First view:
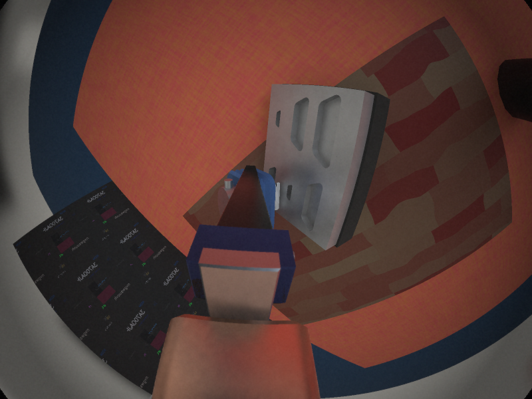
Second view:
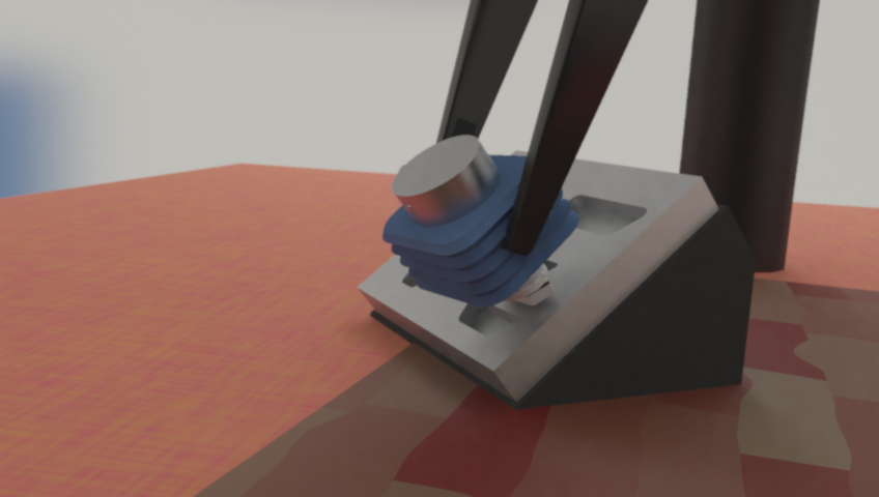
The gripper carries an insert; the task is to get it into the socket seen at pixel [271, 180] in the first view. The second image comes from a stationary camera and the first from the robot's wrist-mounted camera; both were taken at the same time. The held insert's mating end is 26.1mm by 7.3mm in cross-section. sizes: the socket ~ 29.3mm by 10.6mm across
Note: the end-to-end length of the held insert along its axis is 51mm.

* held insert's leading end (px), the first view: (277, 195)
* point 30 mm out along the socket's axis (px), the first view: (242, 186)
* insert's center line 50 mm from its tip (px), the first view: (225, 207)
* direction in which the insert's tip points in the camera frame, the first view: [0.83, -0.21, 0.52]
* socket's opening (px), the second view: (483, 317)
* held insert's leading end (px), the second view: (523, 293)
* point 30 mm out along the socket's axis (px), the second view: (433, 246)
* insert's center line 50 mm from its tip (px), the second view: (436, 168)
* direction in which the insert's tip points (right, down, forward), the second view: [0.53, 0.74, 0.41]
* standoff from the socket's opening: 1.6 mm
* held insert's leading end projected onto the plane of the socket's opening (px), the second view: (525, 297)
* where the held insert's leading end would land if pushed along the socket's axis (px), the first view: (278, 194)

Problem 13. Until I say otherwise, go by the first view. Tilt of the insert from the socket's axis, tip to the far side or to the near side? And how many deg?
near side, 1°

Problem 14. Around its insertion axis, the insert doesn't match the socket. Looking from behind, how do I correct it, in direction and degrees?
Clockwise by 6°

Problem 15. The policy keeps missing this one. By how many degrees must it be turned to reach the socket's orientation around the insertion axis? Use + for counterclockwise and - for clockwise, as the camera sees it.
-6°

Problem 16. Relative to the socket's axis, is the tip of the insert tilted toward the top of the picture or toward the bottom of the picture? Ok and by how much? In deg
0°

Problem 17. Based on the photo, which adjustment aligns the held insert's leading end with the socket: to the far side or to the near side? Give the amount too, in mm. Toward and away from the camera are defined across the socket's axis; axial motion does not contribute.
far side, 6.5 mm

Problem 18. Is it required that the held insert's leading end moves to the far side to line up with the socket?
yes

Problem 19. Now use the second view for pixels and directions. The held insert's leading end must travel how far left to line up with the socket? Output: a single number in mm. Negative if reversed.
+14.4

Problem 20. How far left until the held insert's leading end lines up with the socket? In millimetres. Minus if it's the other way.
+14.4
